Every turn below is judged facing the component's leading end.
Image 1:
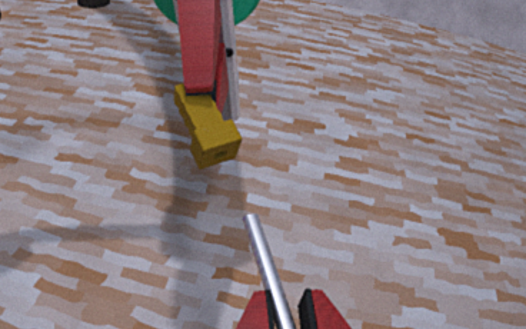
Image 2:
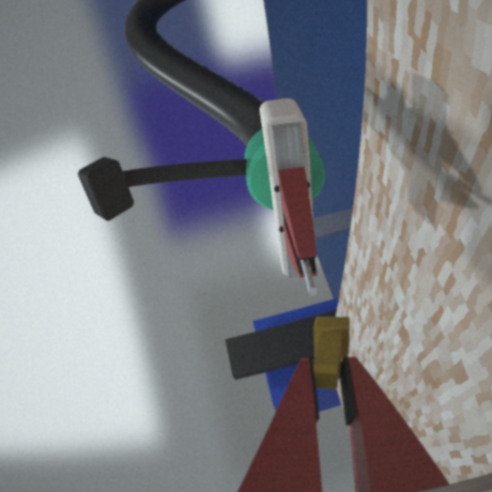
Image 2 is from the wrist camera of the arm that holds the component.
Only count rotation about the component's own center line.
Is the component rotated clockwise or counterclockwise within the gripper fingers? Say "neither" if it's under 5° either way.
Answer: Clockwise
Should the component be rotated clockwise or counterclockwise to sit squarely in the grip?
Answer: Counterclockwise
